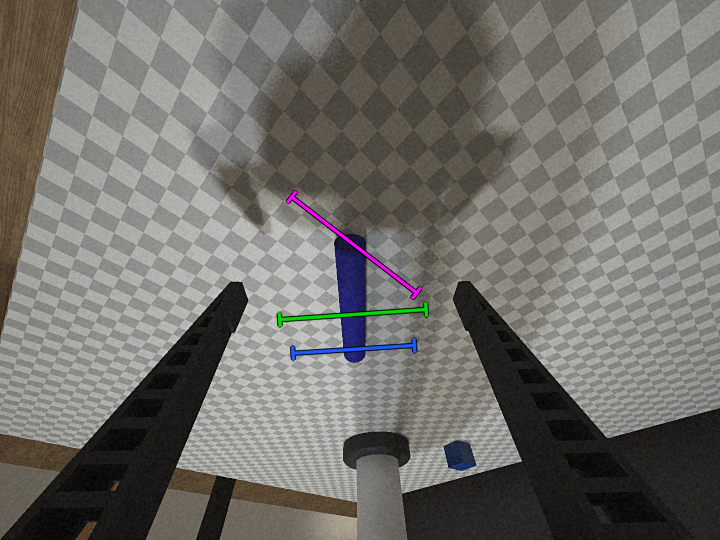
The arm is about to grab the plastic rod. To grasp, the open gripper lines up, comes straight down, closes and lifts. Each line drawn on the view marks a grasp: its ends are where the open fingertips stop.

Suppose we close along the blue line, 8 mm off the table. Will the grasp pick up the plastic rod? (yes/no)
yes

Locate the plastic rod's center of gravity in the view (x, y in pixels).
(352, 307)
